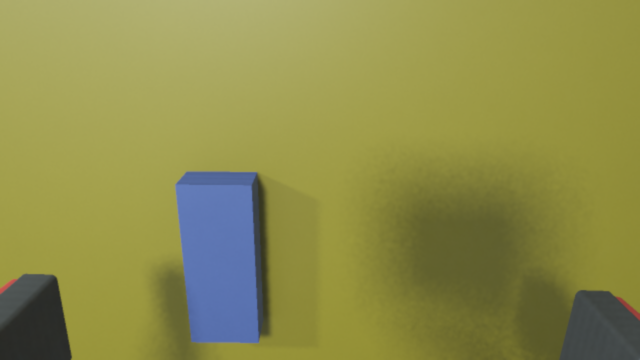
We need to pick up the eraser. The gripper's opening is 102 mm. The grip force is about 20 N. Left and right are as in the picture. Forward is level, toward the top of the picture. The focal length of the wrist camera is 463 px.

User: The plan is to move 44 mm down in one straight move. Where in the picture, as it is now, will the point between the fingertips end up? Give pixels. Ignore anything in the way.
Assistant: (318, 230)

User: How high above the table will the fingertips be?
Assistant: 7 mm

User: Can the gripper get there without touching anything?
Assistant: Yes

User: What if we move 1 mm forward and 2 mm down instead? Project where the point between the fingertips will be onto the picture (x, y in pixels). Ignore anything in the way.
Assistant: (315, 315)

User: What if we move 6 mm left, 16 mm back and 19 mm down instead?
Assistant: (293, 331)
